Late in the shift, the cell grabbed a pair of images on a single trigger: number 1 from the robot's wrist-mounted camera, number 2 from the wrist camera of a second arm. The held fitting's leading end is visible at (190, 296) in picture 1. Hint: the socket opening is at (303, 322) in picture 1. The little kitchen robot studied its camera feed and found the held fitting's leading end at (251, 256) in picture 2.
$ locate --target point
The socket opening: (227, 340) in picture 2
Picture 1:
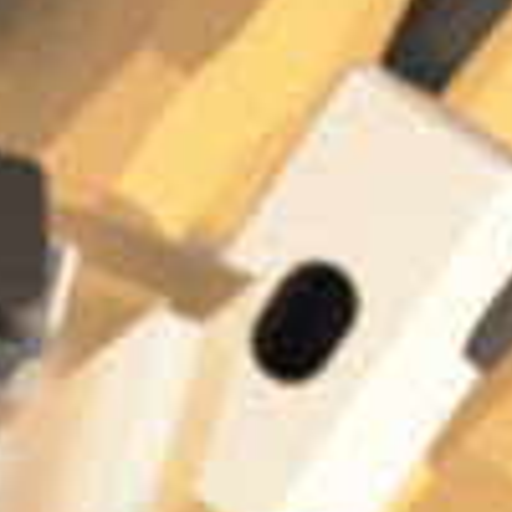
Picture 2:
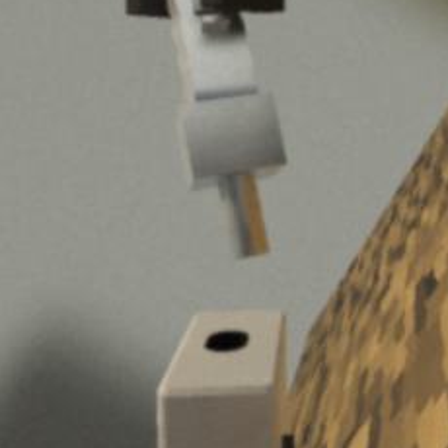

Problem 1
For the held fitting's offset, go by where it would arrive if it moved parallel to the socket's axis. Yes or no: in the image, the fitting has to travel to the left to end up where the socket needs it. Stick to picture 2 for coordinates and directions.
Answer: Yes

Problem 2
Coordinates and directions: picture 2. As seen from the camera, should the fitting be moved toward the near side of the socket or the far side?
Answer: near

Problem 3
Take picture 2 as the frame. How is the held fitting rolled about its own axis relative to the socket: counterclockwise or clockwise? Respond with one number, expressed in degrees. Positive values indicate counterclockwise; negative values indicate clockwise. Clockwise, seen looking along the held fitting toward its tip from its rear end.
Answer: 13.6

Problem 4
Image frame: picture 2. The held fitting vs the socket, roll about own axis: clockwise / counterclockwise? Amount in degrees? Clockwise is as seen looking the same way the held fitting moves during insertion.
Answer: counterclockwise, 13.6°

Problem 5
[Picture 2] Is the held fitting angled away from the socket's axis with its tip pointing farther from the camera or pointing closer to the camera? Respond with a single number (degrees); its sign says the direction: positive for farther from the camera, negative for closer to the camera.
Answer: -14.8

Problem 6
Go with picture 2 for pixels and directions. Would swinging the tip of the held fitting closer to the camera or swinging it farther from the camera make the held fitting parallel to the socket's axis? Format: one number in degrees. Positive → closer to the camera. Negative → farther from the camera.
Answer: -14.8

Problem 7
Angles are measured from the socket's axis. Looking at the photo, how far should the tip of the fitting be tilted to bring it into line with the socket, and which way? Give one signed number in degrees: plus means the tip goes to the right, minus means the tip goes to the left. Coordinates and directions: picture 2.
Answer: -10.0°

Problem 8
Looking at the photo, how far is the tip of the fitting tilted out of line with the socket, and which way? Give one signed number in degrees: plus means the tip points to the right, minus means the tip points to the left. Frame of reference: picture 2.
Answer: 10.0°

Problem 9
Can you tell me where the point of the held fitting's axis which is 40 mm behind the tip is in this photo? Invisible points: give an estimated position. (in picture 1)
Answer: (15, 434)

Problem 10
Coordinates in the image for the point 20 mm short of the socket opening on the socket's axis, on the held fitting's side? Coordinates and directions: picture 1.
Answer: (231, 312)

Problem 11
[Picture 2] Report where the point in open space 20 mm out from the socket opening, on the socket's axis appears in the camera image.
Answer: (225, 245)

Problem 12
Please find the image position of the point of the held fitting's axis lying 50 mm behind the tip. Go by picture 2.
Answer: (205, 23)

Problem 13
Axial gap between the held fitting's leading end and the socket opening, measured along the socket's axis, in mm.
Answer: 17 mm

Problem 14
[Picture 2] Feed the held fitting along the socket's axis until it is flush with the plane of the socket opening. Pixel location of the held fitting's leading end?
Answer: (252, 337)

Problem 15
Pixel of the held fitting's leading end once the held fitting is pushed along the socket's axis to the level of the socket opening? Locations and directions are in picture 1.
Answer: (255, 305)
